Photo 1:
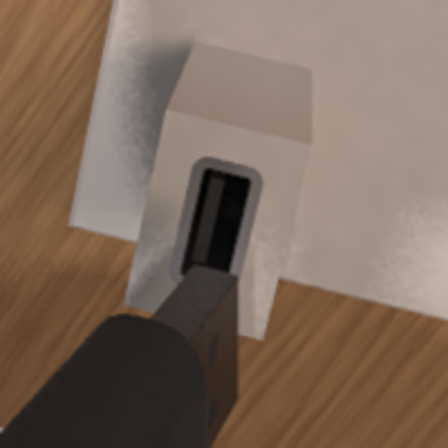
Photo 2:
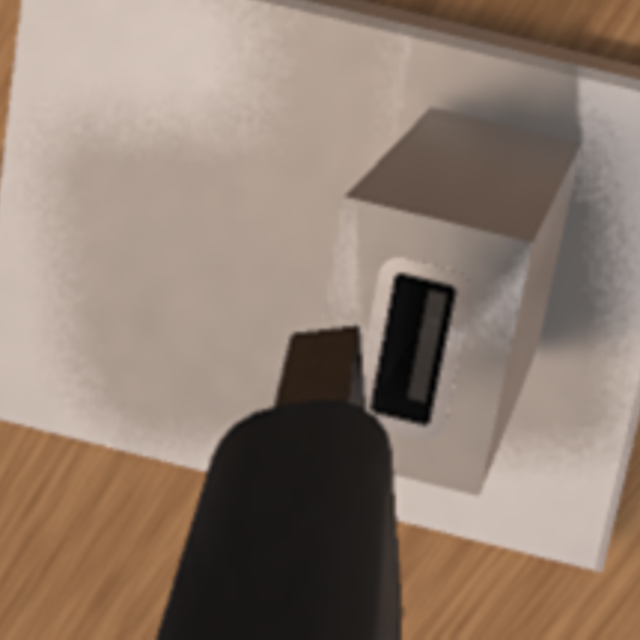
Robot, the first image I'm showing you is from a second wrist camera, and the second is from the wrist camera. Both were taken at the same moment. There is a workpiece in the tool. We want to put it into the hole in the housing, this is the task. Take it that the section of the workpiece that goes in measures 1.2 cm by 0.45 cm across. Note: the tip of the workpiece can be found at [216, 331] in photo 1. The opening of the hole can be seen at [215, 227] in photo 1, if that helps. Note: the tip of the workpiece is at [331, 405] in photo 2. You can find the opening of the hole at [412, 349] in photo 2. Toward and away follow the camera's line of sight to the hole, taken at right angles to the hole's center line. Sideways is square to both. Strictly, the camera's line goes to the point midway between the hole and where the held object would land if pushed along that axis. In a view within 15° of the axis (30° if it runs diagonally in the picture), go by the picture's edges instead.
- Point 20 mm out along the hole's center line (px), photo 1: [185, 369]
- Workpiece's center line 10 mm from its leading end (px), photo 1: [163, 409]
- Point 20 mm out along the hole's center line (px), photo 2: [301, 533]
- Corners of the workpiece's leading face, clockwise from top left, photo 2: [289, 331], [360, 322], [371, 477], [303, 488]
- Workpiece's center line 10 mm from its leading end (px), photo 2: [314, 513]
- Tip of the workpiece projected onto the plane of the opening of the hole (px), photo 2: [393, 315]
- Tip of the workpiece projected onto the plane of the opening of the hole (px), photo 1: [229, 253]
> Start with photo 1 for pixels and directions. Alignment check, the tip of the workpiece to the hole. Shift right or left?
Left
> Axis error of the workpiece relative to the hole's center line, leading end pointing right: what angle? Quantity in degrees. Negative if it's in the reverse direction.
18
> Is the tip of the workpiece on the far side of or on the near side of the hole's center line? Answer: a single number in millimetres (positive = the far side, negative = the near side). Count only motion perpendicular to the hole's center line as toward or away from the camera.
3
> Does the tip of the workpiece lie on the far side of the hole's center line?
Yes
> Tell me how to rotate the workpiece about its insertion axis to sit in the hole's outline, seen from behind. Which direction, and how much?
Clockwise, 13 degrees
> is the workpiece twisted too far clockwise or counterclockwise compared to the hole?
counterclockwise
